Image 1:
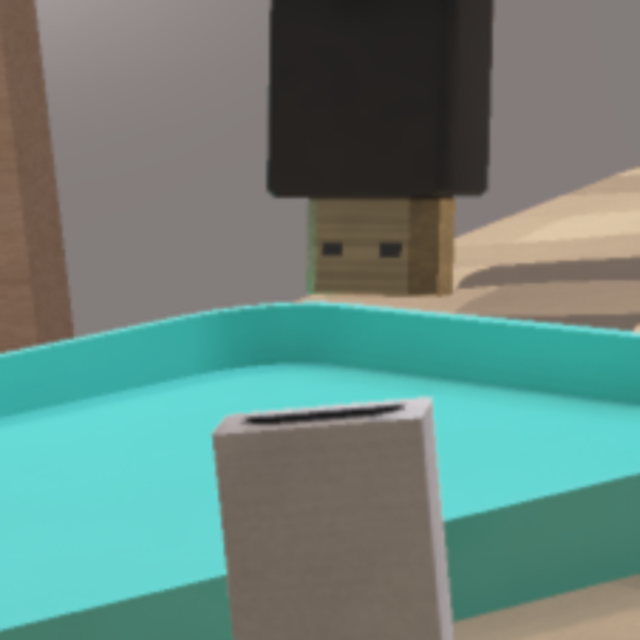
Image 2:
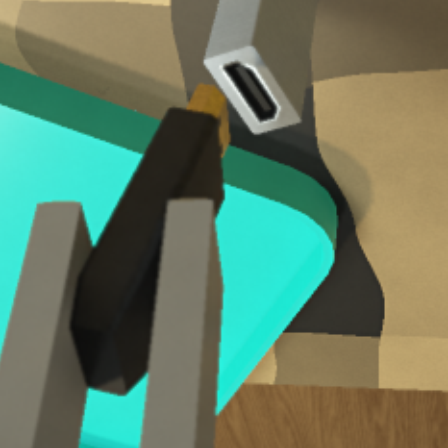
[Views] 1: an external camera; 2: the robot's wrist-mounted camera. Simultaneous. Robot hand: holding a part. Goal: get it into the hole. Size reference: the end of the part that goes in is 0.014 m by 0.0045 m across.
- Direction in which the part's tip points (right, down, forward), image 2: [0.26, -0.64, 0.72]
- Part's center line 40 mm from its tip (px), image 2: [123, 309]
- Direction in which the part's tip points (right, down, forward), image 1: [0.01, 0.99, 0.16]
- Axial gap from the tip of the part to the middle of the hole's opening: 10.4 mm
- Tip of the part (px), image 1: [373, 295]
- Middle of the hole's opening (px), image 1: [321, 416]
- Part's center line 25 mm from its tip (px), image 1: [380, 19]
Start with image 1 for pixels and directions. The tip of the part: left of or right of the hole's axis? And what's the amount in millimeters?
Right, 5.7 mm
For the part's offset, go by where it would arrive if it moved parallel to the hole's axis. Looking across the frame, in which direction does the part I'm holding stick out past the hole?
To the right.
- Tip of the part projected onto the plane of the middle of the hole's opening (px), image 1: [383, 405]
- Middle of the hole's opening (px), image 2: [253, 91]
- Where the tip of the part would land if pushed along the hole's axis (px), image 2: [225, 74]
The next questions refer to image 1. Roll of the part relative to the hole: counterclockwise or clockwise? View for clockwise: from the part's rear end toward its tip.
Clockwise
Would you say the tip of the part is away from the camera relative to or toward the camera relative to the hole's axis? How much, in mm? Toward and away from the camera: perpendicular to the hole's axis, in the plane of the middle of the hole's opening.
Away, 1.9 mm
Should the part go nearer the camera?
Yes
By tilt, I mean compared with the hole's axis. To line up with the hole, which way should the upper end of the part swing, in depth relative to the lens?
Toward the lens
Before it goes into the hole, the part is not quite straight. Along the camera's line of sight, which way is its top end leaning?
Away from the camera
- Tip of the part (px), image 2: [215, 116]
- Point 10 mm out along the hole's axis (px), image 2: [245, 132]
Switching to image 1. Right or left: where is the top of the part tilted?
right
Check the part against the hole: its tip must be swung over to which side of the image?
Right
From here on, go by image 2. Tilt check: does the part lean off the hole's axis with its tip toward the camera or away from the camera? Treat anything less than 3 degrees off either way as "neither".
neither
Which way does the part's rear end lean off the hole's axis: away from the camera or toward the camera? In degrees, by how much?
0 degrees
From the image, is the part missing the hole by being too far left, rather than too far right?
Yes
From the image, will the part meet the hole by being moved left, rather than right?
No
